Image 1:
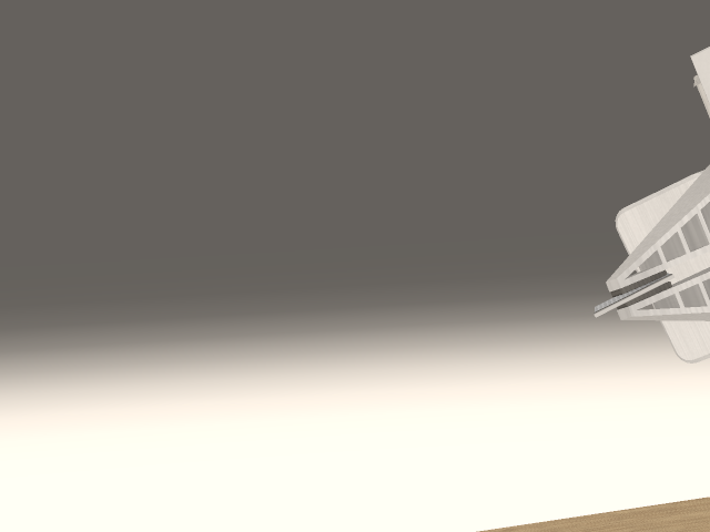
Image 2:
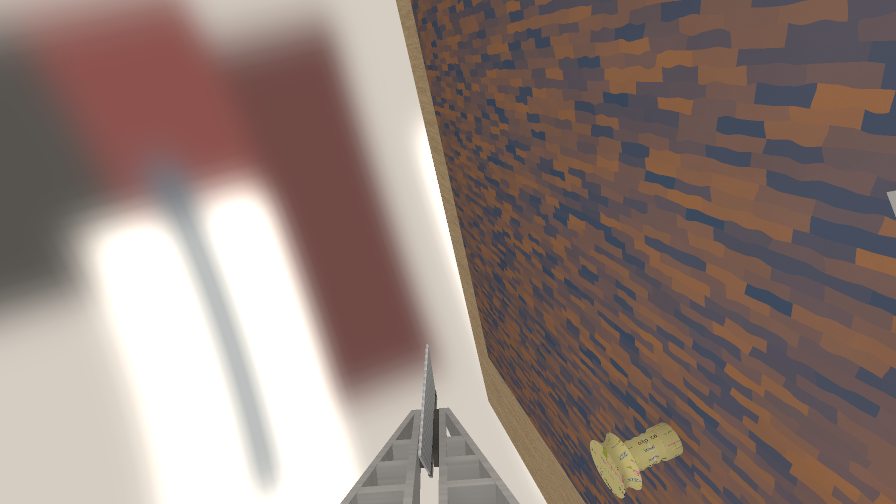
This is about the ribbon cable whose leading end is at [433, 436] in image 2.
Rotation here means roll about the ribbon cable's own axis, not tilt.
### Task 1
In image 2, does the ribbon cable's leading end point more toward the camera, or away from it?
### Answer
Away
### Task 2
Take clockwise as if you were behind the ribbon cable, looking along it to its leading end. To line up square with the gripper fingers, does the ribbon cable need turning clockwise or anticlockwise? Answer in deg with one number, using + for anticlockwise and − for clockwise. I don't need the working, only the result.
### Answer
6
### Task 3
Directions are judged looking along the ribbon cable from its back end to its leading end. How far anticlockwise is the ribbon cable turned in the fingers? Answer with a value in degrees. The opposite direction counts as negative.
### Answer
-6
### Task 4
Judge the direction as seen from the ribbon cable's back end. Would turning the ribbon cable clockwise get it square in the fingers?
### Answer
No
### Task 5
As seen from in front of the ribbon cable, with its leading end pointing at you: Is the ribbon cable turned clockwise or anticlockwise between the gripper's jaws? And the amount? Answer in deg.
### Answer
Anticlockwise, 6°
